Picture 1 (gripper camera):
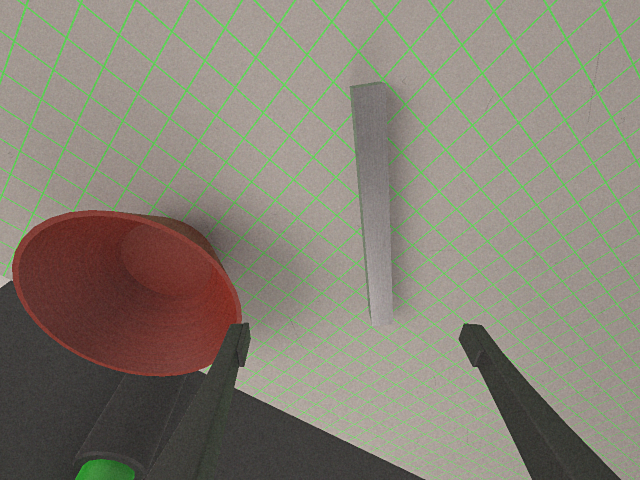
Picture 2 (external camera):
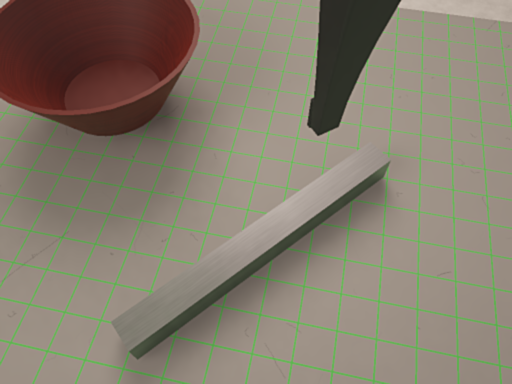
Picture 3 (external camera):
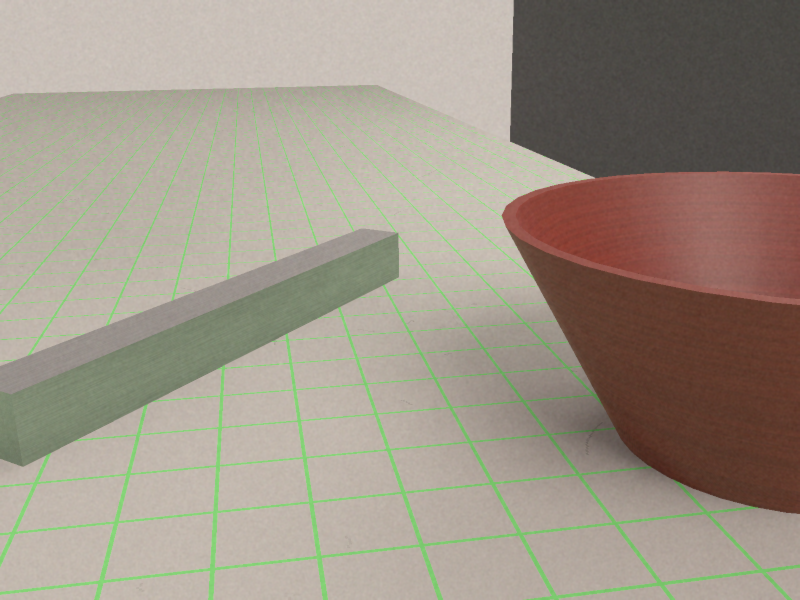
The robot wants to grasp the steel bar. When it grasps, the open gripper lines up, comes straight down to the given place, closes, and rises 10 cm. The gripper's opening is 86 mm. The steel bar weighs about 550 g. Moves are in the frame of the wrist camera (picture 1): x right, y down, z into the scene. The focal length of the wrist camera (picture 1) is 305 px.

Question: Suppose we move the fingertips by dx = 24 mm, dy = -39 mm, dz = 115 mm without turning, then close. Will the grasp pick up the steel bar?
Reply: Yes

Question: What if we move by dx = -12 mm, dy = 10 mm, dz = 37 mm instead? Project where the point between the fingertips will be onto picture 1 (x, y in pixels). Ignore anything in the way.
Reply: (324, 327)

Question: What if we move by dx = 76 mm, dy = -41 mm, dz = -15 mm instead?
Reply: (572, 229)

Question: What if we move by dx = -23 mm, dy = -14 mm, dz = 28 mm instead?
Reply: (302, 285)

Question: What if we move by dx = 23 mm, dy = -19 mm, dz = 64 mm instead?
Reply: (381, 269)

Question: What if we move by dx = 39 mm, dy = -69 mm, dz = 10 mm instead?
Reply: (442, 166)

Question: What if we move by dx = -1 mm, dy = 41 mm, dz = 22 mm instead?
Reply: (348, 402)

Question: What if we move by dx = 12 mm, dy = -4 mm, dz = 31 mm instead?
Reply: (372, 303)

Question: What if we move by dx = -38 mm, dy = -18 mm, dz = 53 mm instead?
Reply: (279, 272)
